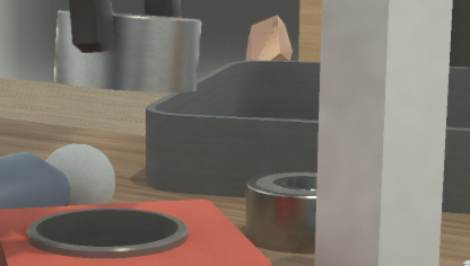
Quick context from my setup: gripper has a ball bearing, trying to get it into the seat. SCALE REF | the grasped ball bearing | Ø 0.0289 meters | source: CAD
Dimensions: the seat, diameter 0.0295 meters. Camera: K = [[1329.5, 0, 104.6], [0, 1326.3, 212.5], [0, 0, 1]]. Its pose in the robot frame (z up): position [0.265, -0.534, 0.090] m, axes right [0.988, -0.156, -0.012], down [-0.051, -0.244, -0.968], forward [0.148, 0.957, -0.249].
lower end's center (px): (125, 85)
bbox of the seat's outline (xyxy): [36, 209, 178, 246]
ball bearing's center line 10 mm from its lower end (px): (128, 35)
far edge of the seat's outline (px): (107, 209)
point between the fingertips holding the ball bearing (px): (131, 40)
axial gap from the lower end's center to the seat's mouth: 29.6 mm
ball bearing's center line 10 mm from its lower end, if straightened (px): (124, 36)

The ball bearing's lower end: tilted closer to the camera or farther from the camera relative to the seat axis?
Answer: closer

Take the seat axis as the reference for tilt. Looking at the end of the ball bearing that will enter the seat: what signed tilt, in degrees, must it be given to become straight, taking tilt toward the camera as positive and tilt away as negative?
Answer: -5°

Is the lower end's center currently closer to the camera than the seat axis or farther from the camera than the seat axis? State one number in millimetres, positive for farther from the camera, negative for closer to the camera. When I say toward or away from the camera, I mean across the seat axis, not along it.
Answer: +0.2

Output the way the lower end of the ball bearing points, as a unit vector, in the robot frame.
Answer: [-0.09, -0.08, -0.99]

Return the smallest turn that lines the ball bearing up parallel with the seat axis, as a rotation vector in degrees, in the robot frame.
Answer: [4, -5, 0]

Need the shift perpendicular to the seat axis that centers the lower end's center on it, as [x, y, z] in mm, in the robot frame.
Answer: [-3.9, 0.4, 0.0]

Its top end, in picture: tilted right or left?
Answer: right

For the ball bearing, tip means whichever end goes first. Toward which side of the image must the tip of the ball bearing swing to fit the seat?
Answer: Right

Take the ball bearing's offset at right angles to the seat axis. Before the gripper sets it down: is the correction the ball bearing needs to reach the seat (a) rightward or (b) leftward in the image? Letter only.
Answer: b

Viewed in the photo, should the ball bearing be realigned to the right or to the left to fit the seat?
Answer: Left

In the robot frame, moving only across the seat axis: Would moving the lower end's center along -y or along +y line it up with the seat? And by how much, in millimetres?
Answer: 0.4 mm +y
